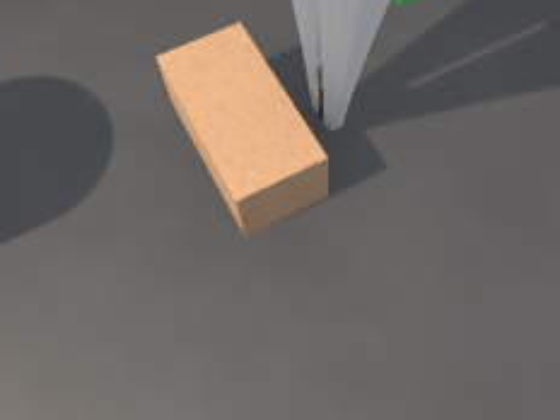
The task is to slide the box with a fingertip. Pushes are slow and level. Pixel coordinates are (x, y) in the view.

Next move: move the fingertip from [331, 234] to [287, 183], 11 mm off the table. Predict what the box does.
It slides along with almost no turn.
